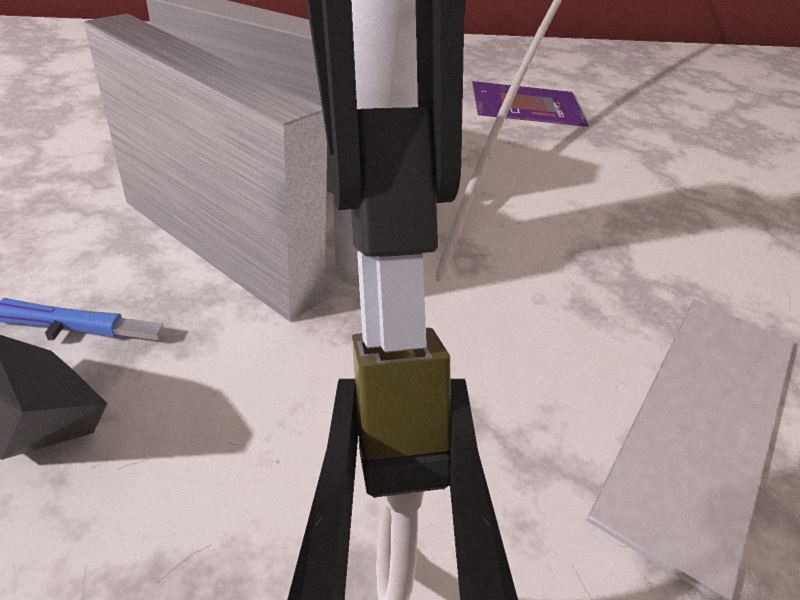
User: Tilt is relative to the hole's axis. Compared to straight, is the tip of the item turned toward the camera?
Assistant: Yes
